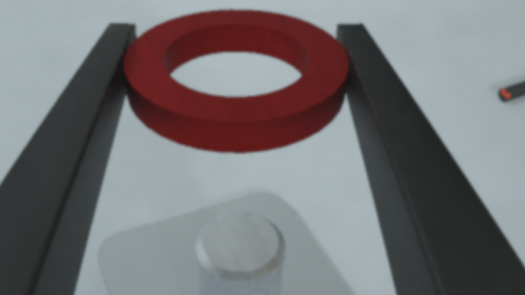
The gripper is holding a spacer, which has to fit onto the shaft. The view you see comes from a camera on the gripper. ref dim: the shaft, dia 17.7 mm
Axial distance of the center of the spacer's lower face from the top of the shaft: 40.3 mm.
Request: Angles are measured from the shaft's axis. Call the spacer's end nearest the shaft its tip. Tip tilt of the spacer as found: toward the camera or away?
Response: As found, the tip is tilted 6° toward the camera.

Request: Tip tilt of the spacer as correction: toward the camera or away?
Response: As correction, the tip should be tilted 6° away from the camera.

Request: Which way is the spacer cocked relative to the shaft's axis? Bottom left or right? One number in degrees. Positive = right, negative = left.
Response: 0

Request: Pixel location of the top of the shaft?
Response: [240, 241]

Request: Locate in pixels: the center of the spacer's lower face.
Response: [236, 86]

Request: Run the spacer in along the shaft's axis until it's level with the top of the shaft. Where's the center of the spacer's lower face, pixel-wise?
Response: [235, 240]

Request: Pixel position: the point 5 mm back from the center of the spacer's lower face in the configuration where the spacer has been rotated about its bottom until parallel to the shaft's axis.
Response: [236, 61]
